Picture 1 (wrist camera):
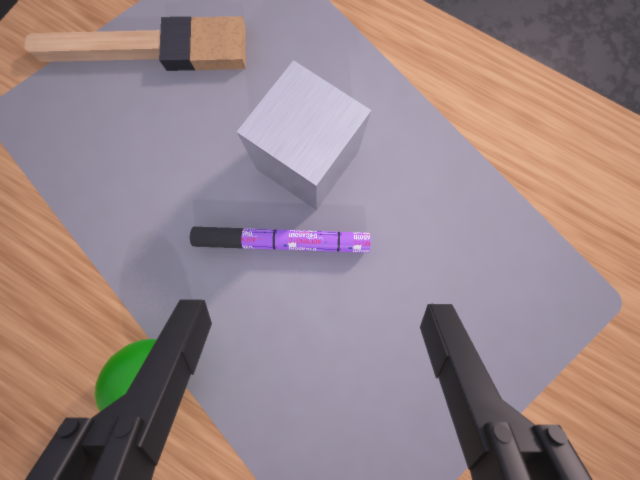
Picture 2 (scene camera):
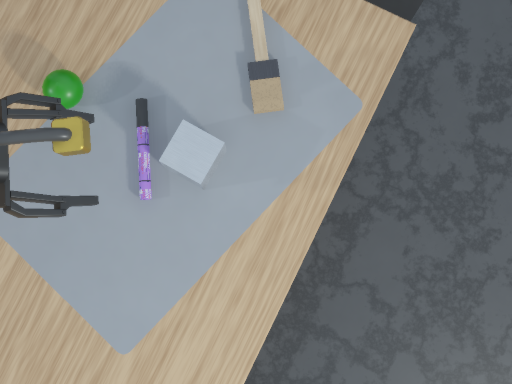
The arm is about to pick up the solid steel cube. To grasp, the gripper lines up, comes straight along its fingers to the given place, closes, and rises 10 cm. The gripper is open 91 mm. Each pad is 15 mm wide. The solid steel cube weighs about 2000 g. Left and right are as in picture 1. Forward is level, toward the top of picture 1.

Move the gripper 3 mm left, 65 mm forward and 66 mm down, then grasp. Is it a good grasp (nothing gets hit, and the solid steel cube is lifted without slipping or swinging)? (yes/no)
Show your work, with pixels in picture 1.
Open fingertips: [244, 204] and [379, 206]
Their height above the table: 49 mm
Way in: clear.
Between the pads: nothing. They close 6 mm short of it.
Answer: no

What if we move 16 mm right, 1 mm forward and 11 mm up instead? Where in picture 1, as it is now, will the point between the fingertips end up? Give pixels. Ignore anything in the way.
[356, 313]

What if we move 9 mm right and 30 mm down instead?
[334, 308]

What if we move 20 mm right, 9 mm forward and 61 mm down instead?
[348, 289]

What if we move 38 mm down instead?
[316, 307]

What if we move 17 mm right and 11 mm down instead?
[353, 311]

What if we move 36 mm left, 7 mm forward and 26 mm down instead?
[245, 294]

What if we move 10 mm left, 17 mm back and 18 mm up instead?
[287, 368]
